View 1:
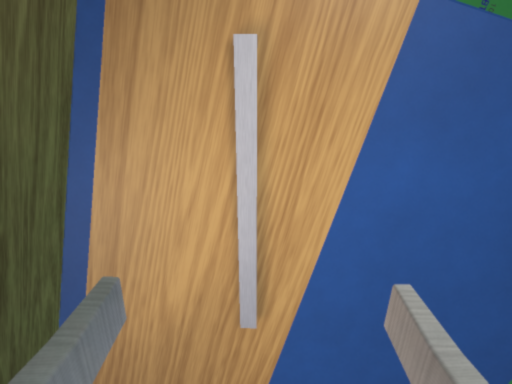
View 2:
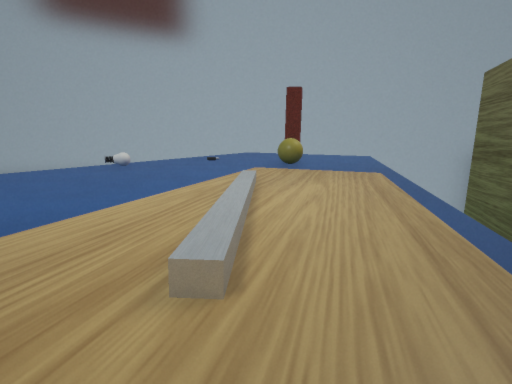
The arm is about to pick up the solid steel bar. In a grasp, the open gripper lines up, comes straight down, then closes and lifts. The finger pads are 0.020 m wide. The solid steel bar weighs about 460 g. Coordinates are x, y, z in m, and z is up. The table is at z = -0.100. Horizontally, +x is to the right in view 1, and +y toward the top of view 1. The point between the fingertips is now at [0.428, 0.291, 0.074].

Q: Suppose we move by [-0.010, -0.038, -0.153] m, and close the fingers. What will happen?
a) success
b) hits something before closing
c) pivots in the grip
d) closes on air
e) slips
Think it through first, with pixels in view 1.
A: Open fingertips: [190, 211] and [303, 214]
Their height above the table: 0.021 m
Way in: clear.
Between the pads: nothing. They close 0.008 m short of it.
Answer: d

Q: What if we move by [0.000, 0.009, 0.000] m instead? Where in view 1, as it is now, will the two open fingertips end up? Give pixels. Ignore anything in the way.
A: [119, 278] and [392, 285]

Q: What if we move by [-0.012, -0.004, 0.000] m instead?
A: [91, 307] and [352, 314]

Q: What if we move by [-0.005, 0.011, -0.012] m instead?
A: [117, 253] and [367, 260]

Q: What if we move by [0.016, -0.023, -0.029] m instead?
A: [188, 296] and [391, 301]

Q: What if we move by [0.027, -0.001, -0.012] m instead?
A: [202, 280] and [444, 287]

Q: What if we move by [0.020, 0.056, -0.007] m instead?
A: [167, 144] and [472, 152]

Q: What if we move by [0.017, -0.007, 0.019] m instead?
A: [154, 360] and [459, 368]
